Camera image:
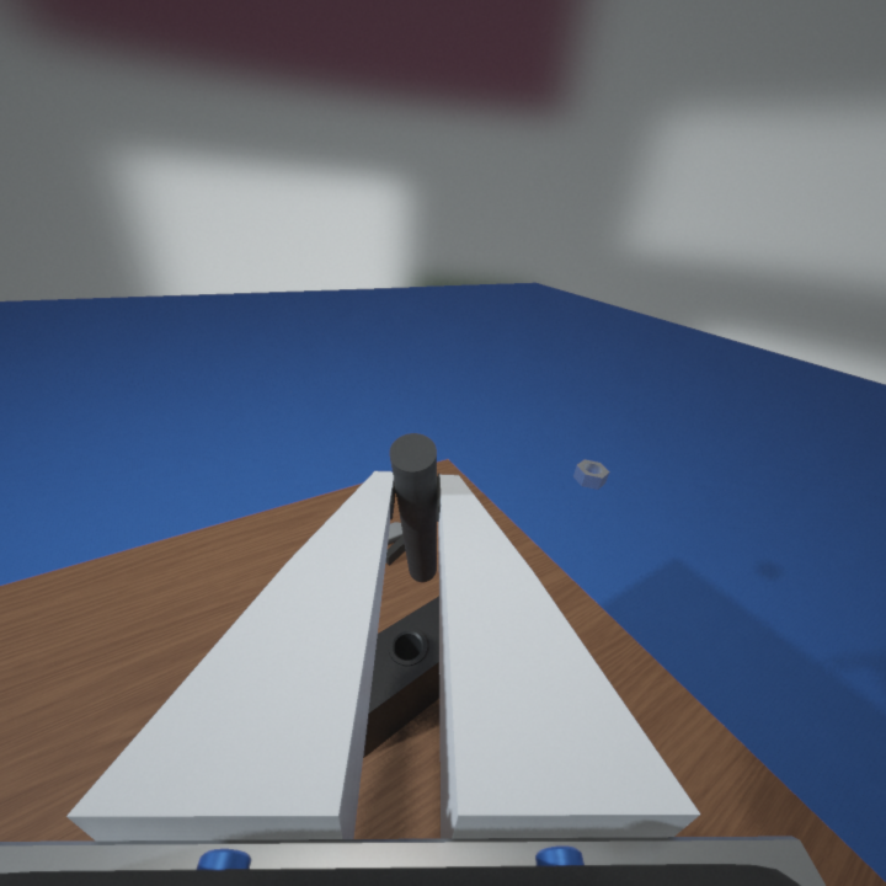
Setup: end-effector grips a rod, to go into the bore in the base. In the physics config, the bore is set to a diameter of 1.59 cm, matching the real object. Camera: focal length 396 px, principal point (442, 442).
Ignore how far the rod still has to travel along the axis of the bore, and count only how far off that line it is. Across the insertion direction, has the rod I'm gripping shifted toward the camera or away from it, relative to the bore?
It has shifted toward the camera.
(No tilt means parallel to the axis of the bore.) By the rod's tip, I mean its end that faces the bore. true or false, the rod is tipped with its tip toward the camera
false
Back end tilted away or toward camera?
toward
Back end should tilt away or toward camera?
away
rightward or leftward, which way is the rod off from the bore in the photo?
rightward
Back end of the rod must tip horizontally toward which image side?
Right
